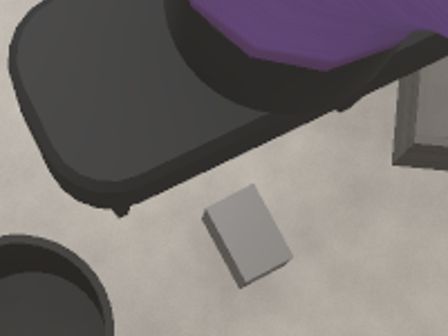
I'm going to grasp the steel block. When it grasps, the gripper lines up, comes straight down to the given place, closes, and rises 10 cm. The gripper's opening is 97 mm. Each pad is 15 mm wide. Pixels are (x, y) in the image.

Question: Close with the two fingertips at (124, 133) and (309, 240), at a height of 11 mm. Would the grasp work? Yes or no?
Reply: No
